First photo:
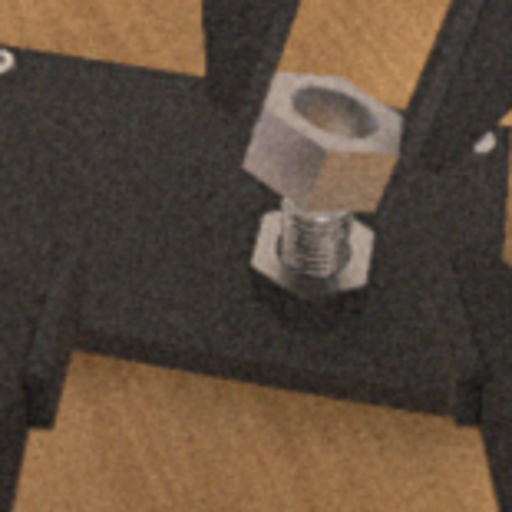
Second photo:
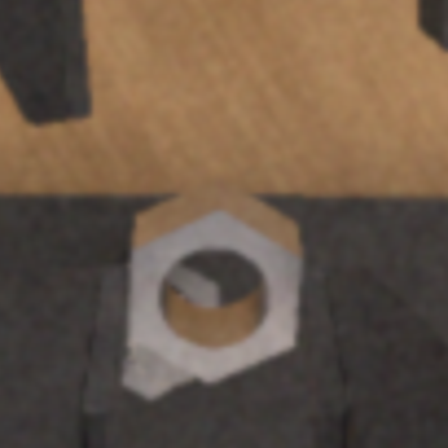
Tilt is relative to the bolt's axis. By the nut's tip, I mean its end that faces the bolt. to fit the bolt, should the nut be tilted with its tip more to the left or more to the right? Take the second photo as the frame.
left
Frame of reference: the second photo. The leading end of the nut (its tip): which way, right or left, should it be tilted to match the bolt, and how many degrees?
Left, 13°
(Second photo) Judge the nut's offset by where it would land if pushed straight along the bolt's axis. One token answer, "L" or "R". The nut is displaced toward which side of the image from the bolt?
R
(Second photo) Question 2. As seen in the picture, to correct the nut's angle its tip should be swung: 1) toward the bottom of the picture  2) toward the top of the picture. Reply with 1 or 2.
1
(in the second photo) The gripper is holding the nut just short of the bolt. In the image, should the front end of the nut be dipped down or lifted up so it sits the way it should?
down
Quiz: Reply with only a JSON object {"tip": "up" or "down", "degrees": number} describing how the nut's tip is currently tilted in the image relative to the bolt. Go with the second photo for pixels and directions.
{"tip": "up", "degrees": 18}
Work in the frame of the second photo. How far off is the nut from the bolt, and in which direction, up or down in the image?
11.9 mm up
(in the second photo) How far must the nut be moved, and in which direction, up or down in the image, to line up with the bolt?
11.9 mm down
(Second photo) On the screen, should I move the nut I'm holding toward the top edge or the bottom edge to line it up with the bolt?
bottom
